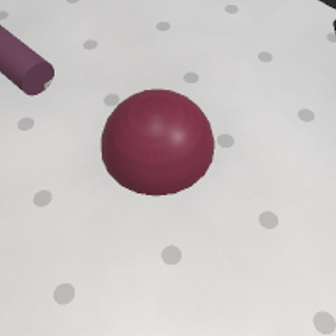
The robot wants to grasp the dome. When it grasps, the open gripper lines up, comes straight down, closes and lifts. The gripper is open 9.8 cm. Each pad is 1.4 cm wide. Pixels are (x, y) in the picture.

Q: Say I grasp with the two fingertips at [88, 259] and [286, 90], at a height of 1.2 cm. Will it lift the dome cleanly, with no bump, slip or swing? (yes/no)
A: no
